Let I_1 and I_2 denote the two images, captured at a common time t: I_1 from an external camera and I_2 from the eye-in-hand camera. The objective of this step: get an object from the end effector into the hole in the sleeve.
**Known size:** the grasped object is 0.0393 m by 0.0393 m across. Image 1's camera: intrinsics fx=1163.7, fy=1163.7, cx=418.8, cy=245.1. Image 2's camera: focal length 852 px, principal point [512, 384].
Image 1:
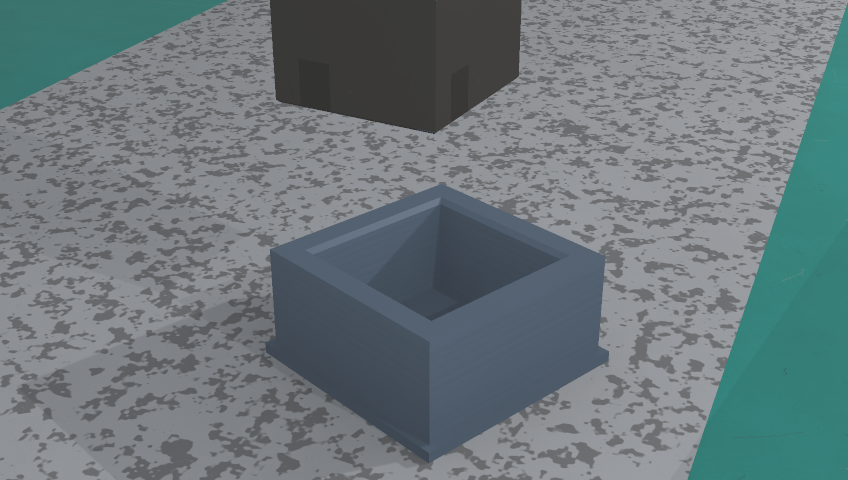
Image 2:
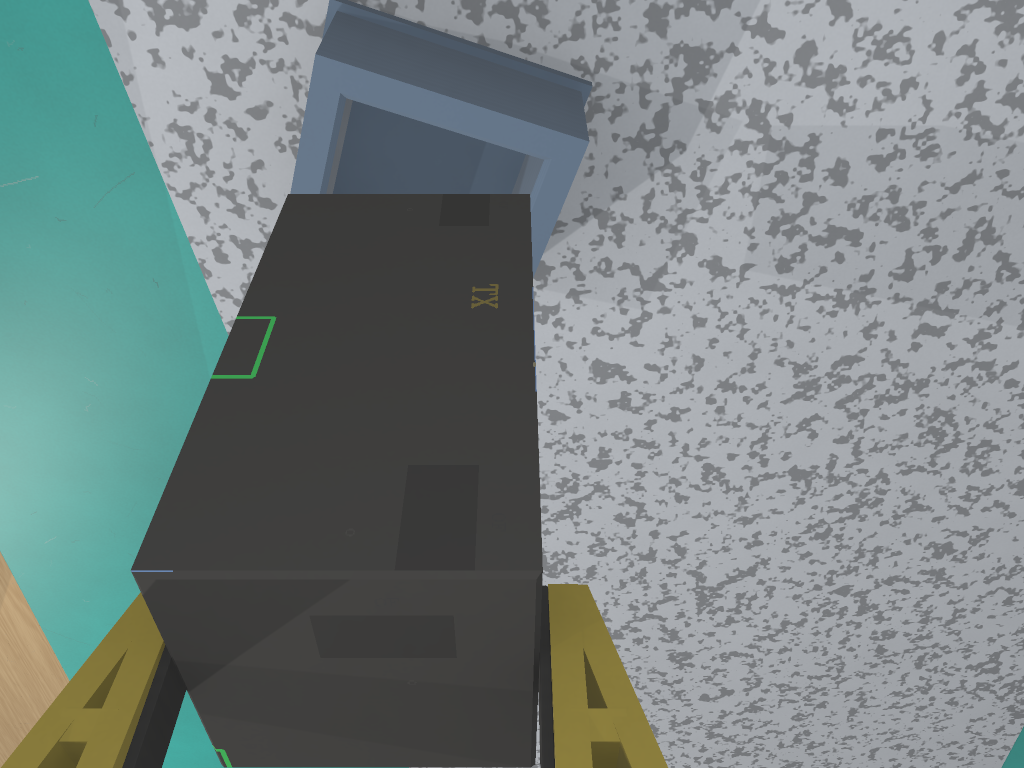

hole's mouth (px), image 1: [436, 252]
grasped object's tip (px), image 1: [400, 90]
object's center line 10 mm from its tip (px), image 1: [400, 46]
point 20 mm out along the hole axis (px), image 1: [437, 177]
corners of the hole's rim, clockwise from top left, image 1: [312, 250], [440, 199], [561, 255], [431, 316]
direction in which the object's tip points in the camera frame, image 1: [0.00, 0.89, 0.46]
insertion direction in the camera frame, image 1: [0.00, 0.89, 0.46]
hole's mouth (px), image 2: [421, 219]
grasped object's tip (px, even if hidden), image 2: [418, 292]
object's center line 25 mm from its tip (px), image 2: [404, 383]
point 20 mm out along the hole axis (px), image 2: [413, 267]
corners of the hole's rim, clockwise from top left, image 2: [345, 100], [544, 162], [484, 317], [309, 270]
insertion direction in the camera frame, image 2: [0.00, -0.65, 0.76]
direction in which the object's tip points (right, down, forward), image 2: [0.00, -0.65, 0.76]
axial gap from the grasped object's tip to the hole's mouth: 44.4 mm
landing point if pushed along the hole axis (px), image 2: [435, 176]
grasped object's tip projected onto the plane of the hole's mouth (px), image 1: [402, 266]
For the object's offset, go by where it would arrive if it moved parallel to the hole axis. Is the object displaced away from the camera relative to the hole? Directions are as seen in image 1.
No
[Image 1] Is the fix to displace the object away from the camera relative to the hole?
Yes
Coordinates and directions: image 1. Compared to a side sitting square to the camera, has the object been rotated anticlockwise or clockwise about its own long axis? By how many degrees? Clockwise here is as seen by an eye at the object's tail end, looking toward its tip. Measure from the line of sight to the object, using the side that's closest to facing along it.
clockwise, 30°
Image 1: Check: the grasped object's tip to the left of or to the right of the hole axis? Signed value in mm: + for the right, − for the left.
-8.3
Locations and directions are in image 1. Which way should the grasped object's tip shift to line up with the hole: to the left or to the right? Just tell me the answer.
right
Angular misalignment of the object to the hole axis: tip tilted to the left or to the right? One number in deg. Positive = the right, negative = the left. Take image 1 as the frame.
0
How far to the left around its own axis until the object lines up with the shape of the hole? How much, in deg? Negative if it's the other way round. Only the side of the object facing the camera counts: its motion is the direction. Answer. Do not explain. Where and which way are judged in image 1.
18
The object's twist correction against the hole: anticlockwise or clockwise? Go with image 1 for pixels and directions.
The twist correction is clockwise.
